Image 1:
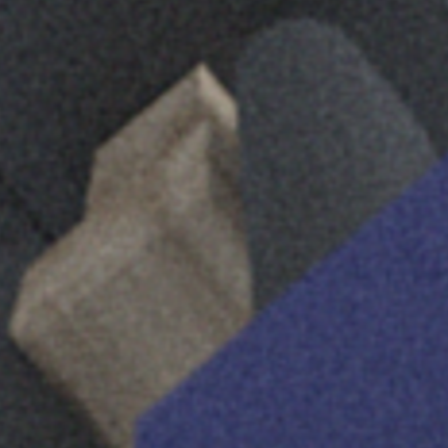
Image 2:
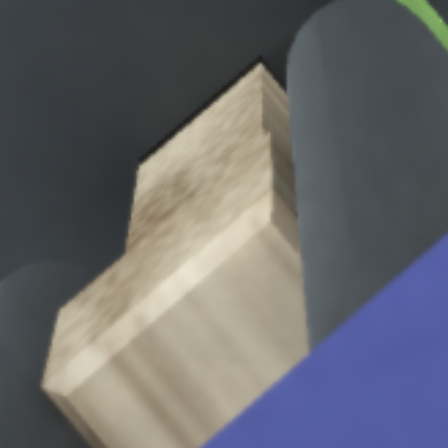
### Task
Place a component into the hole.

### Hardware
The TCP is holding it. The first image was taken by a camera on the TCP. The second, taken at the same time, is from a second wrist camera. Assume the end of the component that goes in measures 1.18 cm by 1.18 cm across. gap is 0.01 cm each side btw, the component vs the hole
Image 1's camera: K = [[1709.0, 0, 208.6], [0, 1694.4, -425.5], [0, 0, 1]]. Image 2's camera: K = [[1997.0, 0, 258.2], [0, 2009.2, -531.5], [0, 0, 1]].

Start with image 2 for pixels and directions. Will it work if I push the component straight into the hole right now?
Yes. It's lined up and straight, so guide it straight in.
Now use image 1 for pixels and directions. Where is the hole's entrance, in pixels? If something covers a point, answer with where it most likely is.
[192, 153]
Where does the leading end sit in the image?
[192, 160]
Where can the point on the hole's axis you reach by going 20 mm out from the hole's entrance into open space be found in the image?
[192, 233]
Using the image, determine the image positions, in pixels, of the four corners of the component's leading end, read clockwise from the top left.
[97, 151], [201, 64], [288, 168], [184, 256]
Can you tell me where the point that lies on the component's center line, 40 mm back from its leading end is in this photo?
[191, 352]
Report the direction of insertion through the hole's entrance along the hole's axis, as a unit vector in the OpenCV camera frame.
[-0.01, 0.04, 1.00]
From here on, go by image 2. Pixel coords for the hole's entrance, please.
[250, 169]
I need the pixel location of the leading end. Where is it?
[250, 176]
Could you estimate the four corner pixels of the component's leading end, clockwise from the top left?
[139, 167], [260, 63], [362, 186], [240, 290]
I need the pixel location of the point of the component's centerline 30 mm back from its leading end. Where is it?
[252, 337]
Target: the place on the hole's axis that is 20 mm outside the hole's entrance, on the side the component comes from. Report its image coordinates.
[251, 265]
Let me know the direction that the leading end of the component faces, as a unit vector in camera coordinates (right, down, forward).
[-0.01, 0.04, 1.00]
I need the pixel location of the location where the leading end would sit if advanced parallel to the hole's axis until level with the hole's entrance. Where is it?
[250, 169]
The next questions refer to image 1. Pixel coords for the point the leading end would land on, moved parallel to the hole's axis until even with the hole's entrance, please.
[192, 154]
